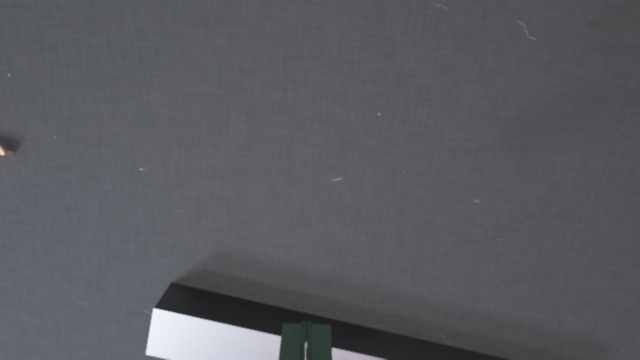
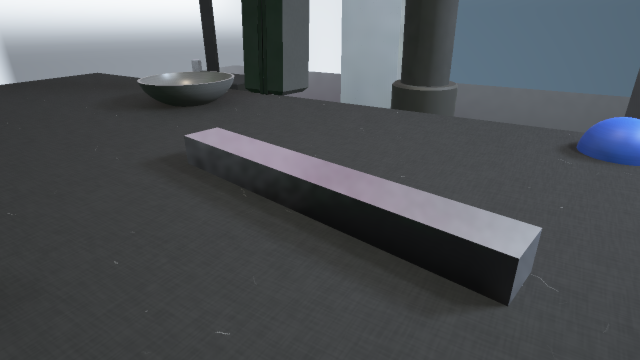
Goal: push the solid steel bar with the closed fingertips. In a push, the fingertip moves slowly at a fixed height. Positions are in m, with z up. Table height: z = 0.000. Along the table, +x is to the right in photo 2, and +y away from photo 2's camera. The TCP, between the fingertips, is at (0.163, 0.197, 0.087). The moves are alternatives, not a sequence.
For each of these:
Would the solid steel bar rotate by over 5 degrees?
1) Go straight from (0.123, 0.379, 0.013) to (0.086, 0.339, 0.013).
Yes
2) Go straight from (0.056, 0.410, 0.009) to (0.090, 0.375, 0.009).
No
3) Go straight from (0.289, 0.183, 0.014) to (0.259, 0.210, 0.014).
No
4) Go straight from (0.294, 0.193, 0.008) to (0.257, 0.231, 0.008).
No
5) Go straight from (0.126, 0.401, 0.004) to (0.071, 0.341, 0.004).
Yes
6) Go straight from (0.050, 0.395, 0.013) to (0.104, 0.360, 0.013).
No
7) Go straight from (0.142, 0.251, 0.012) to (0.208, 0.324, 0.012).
Yes
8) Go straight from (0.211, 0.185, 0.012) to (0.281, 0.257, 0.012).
Yes
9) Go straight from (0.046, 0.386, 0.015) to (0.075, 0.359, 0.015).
No
